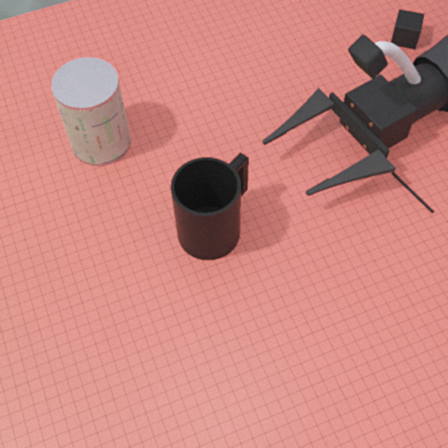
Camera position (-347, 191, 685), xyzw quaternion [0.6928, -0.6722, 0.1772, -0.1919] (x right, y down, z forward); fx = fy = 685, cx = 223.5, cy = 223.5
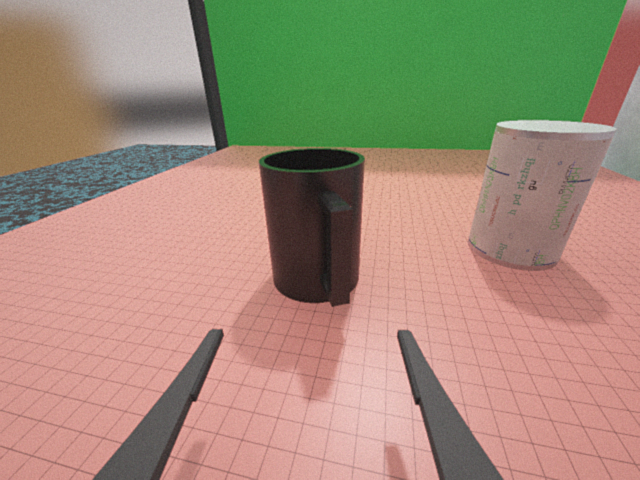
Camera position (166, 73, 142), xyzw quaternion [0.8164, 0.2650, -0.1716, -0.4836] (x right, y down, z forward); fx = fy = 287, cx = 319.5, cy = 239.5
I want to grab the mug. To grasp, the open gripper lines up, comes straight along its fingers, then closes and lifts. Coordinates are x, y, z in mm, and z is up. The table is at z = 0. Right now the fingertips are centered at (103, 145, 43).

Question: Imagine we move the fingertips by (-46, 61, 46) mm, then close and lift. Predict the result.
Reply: It slips out as the fingers close.

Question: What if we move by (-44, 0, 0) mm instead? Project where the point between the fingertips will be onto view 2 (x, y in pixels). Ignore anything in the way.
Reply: (245, 296)

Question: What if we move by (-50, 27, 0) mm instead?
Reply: (273, 269)

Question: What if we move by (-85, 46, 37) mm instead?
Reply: (250, 192)

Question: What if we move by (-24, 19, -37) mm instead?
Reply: (300, 340)

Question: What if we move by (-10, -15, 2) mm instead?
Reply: (269, 340)

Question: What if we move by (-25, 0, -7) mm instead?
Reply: (271, 320)

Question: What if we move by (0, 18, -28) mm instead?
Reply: (331, 349)
